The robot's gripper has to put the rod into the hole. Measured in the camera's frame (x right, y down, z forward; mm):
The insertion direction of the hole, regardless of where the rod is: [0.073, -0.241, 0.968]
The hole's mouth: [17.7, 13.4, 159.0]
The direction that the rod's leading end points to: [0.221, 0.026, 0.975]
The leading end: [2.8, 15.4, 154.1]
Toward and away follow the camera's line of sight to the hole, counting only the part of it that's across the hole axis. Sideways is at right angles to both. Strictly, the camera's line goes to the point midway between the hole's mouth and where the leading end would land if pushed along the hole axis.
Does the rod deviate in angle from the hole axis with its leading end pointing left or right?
right
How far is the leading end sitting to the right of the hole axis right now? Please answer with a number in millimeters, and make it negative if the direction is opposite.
-14.5
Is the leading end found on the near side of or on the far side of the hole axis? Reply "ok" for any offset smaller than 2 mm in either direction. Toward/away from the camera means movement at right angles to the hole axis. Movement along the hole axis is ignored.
ok
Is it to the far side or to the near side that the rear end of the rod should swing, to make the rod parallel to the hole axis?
far side
